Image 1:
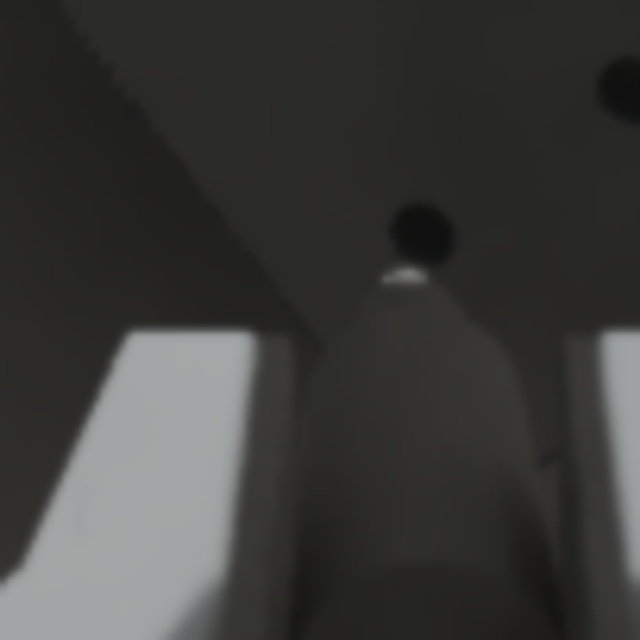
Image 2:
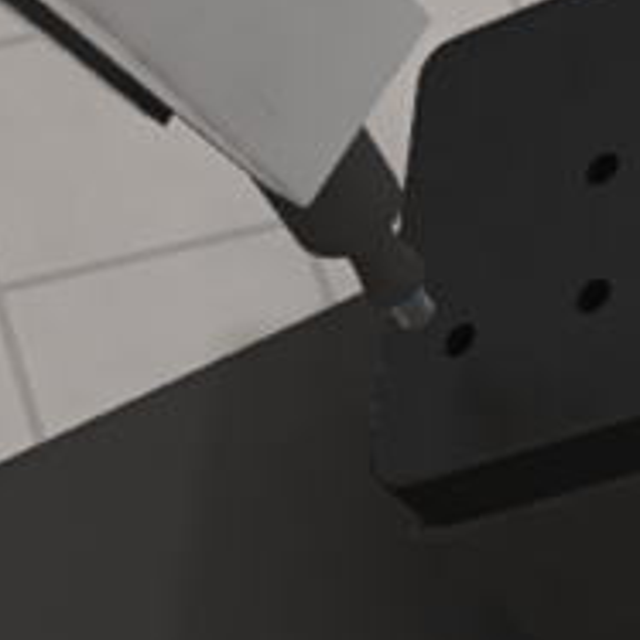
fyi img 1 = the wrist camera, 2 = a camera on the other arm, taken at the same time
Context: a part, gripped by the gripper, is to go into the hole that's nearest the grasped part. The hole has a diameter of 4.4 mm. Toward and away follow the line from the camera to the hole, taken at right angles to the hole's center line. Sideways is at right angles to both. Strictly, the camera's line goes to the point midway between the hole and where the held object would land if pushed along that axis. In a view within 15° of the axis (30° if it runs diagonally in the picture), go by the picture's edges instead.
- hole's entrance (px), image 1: [422, 235]
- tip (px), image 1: [407, 300]
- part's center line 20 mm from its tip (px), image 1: [413, 411]
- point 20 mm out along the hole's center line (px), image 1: [334, 365]
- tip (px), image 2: [417, 314]
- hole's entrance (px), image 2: [458, 340]
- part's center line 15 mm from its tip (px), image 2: [366, 239]
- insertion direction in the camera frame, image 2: [0.58, 0.49, 0.65]
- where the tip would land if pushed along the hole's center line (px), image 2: [458, 350]
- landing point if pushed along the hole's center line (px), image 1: [437, 252]

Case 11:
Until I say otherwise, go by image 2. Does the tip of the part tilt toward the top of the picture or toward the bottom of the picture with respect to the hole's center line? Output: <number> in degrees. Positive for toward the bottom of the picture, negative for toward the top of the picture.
9

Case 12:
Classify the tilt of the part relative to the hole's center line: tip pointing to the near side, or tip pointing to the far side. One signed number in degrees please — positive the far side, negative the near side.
15

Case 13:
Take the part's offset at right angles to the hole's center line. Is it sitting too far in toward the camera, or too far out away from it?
Too far in toward the camera

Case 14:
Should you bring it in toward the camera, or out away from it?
Out away from it

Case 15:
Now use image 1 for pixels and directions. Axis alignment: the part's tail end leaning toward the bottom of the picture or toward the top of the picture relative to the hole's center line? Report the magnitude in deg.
6° up

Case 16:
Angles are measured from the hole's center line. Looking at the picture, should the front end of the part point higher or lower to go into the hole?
higher
